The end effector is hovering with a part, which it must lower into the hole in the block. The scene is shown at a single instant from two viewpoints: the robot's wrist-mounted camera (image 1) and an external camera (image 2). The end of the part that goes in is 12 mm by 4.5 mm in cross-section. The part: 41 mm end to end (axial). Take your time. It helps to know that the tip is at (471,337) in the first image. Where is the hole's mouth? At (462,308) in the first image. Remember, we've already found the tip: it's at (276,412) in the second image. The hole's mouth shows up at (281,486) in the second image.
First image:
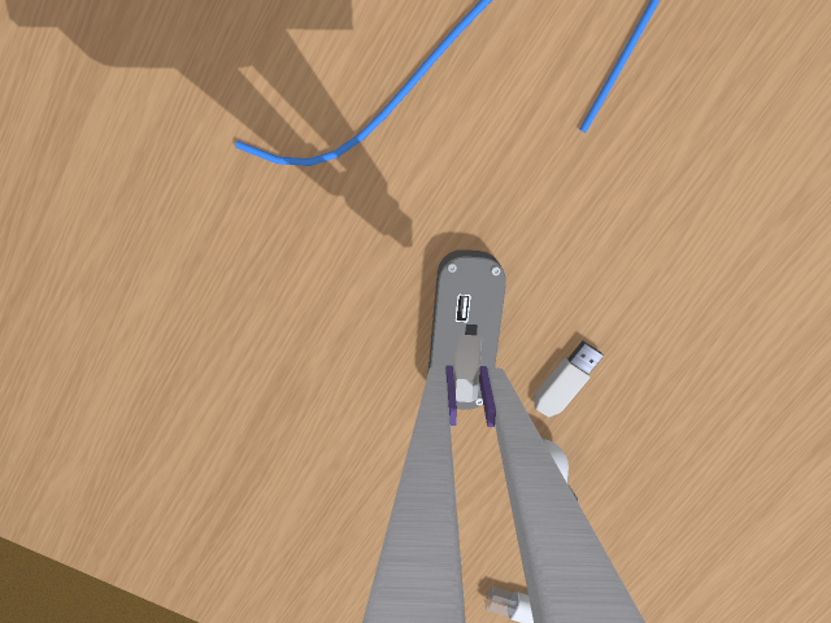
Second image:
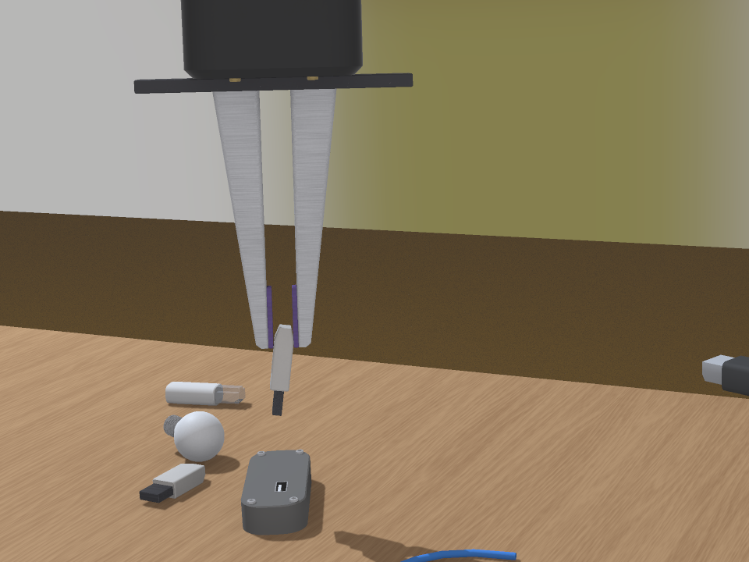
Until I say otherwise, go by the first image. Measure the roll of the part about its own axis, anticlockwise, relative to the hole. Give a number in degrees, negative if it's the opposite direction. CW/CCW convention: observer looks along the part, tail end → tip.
3
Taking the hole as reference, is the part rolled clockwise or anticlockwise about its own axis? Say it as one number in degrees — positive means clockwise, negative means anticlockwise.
-3
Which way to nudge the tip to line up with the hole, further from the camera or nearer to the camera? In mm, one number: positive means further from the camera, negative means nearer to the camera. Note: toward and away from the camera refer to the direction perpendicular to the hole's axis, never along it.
0
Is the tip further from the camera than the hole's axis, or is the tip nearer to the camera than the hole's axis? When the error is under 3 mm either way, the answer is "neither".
neither
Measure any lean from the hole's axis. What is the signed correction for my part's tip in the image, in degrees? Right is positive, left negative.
-10°
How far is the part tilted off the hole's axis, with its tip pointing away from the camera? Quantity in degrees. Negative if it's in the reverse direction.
-1
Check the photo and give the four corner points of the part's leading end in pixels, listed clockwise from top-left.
(466,323), (477,324), (475,351), (464,350)
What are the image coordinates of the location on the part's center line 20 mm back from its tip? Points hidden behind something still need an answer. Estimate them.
(468,361)
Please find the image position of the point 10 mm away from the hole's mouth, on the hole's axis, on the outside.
(464,315)
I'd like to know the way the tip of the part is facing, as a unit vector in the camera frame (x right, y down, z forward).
[0.14, -0.38, 0.91]
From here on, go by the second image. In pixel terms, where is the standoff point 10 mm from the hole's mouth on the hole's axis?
(280,466)
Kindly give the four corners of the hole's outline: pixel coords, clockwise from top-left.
(277,482), (287,481), (285,491), (275,491)
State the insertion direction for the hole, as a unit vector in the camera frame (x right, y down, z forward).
[0.04, 0.97, 0.22]
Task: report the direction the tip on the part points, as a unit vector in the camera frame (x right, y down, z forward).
[-0.11, 0.98, 0.15]
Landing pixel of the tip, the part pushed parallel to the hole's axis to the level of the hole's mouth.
(281,486)
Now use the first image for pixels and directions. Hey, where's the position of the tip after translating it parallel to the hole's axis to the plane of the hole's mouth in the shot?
(462,308)
